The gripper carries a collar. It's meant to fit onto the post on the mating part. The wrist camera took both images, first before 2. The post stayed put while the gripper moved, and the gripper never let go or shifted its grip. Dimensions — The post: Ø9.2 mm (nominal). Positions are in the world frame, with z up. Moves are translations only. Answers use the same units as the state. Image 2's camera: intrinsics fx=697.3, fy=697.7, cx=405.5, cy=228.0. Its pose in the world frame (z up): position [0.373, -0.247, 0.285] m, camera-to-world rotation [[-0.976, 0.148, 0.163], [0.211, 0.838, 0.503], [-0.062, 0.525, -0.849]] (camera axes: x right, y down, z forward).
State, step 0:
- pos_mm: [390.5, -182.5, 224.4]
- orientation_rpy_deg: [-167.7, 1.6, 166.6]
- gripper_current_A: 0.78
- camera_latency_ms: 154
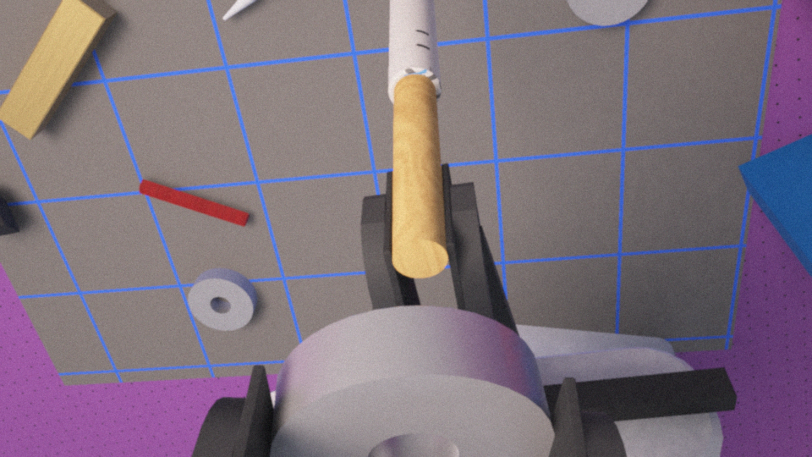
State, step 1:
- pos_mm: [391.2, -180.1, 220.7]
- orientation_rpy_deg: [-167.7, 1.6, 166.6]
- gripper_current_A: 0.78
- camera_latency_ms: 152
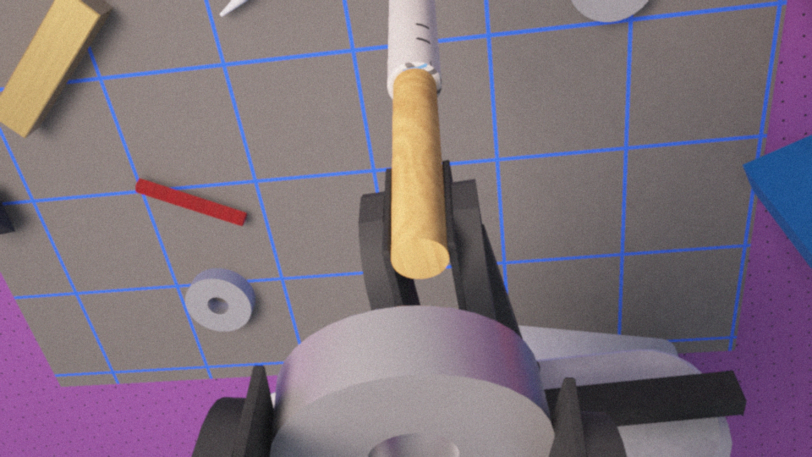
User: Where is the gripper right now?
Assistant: [391.2, -180.1, 220.7]
